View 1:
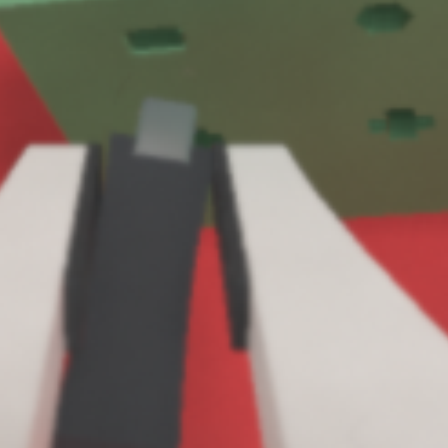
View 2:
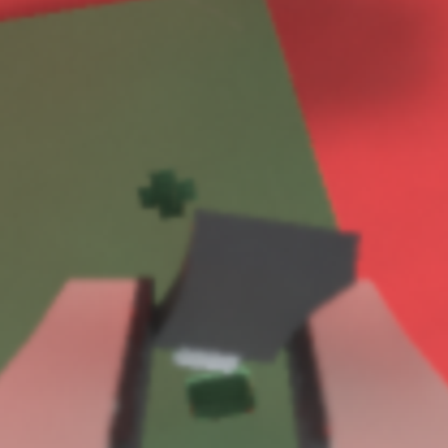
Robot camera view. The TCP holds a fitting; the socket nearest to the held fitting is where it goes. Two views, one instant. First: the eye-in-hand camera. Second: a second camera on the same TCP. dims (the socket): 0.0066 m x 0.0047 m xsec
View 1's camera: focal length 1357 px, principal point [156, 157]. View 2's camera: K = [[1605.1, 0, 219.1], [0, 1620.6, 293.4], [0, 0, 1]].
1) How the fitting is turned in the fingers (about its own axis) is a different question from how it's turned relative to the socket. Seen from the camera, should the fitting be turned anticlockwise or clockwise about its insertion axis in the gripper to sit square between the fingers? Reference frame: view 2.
Anticlockwise
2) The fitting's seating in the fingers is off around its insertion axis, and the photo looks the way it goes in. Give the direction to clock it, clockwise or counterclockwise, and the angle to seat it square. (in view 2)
counterclockwise, 6.8°
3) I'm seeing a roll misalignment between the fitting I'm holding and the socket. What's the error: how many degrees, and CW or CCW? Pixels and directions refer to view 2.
18.9° CW
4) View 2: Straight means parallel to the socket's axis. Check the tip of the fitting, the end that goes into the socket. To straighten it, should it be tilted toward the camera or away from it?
Toward the camera
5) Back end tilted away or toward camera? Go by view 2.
toward
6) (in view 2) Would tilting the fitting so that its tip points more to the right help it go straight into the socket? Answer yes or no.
yes
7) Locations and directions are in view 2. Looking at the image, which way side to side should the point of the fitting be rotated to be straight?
Right
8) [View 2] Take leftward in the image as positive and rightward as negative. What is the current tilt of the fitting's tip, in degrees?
5.7°
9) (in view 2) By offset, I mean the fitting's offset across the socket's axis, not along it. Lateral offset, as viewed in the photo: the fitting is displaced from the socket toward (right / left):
Left
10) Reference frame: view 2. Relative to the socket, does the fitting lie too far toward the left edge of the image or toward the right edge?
It lies too far toward the left edge.
